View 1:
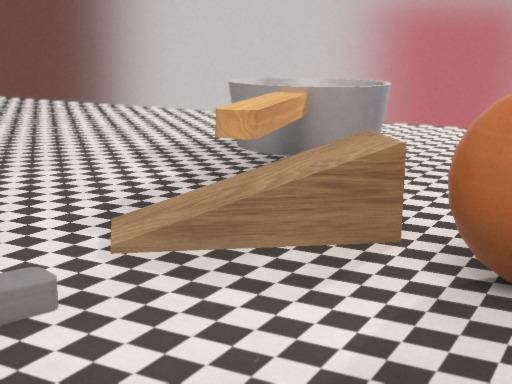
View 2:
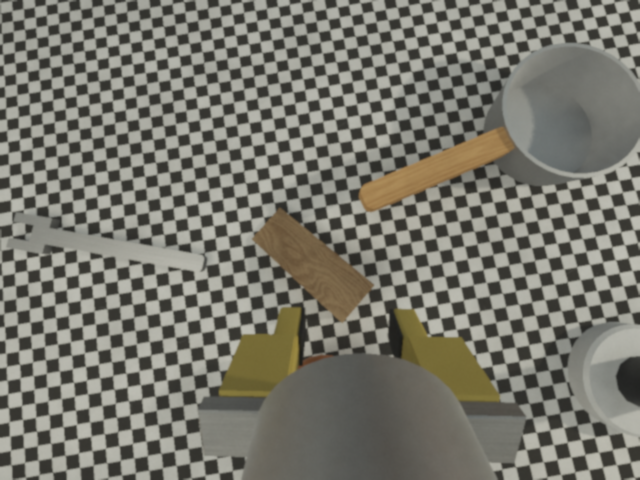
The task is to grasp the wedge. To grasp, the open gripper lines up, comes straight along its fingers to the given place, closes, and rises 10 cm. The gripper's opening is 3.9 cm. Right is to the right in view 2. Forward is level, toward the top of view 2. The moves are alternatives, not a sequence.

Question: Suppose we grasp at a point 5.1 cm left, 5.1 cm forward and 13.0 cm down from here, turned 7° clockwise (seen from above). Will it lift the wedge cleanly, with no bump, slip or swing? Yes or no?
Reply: No

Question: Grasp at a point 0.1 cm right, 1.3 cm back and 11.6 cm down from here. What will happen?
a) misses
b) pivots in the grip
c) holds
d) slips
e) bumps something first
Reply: d
